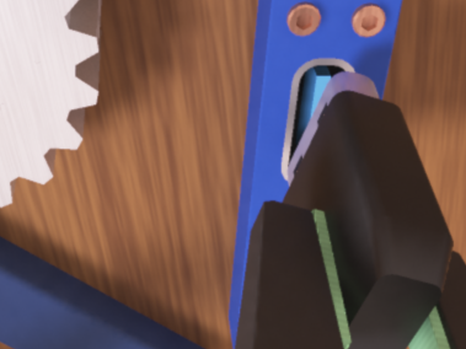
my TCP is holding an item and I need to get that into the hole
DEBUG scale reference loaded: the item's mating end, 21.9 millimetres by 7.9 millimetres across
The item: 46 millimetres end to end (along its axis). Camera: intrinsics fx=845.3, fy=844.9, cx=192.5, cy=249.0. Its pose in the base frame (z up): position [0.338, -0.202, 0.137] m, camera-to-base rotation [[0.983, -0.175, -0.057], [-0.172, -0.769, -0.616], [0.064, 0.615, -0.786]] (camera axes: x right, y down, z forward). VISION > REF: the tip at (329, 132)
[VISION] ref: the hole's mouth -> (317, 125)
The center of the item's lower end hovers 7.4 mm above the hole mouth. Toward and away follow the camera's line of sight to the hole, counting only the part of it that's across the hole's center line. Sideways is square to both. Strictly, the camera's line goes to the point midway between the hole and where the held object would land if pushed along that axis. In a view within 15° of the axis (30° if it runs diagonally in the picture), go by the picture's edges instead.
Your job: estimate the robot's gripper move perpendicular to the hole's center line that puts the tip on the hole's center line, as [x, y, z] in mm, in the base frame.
[-0.8, -2.9, 0.0]

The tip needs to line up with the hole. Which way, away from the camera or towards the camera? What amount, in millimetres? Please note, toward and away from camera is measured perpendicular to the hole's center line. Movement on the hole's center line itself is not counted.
3 mm away

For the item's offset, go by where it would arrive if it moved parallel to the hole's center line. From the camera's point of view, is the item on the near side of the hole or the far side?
The near side.

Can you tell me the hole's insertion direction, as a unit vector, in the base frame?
[0.00, 0.00, -1.00]

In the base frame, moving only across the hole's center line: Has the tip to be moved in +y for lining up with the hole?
no

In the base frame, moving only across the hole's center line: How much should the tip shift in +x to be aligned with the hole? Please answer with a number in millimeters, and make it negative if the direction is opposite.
-1

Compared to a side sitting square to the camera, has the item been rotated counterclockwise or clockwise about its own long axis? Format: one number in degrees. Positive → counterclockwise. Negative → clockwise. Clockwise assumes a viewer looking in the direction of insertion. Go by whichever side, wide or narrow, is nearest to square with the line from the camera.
-36

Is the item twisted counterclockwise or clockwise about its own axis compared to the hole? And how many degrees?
16° clockwise

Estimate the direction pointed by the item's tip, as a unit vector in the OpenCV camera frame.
[0.00, -0.62, 0.79]

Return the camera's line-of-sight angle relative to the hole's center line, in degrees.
32

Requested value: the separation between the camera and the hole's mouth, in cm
14.6 cm

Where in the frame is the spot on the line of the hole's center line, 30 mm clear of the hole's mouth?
(355, 231)

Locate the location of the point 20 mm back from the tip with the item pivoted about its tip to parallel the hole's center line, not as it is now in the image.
(356, 204)

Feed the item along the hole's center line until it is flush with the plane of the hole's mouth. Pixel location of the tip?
(321, 110)
